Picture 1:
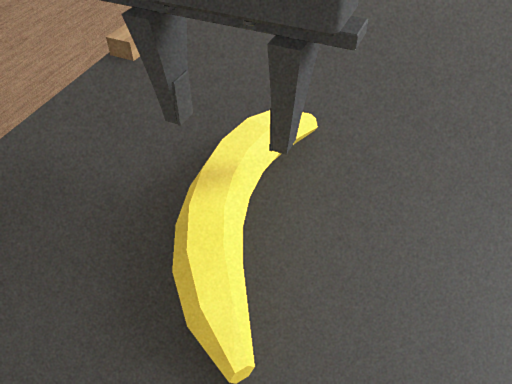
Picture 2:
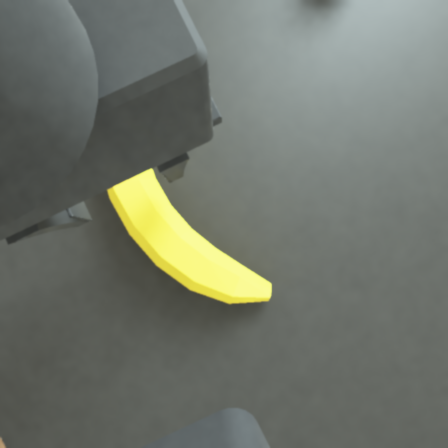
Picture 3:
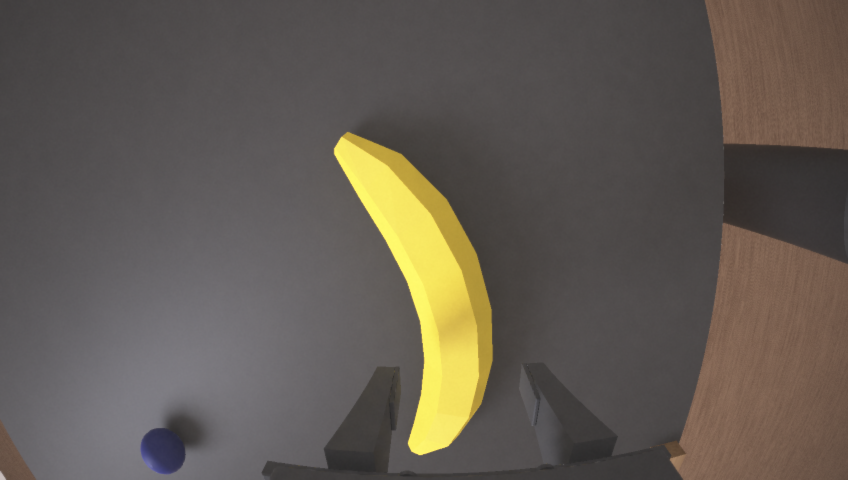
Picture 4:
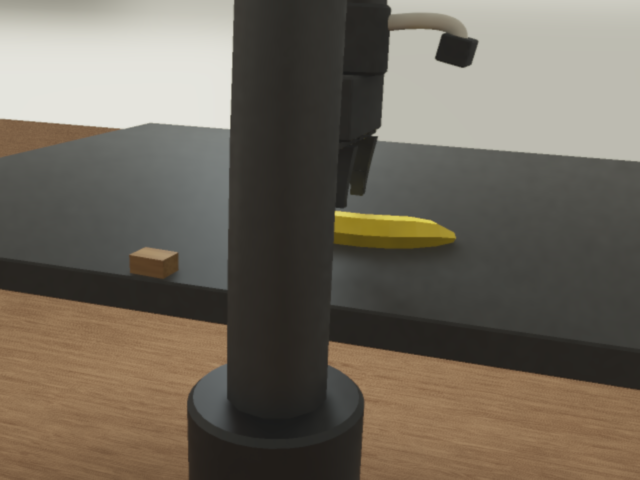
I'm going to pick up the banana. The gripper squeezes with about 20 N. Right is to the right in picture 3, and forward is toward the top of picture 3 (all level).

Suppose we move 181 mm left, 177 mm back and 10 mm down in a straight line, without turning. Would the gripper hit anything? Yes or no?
No
